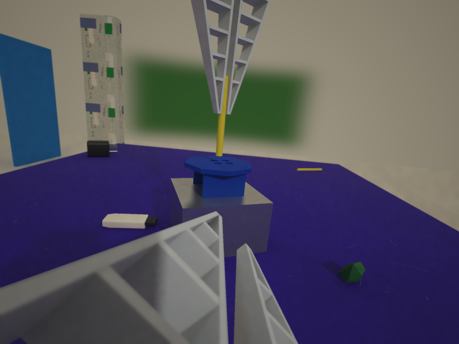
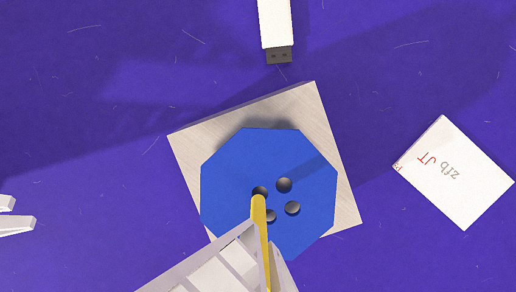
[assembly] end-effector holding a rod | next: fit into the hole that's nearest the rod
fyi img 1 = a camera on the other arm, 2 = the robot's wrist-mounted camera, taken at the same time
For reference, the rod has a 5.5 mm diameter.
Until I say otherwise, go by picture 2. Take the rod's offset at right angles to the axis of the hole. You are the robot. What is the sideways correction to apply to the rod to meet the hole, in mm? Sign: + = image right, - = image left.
+0.7 mm
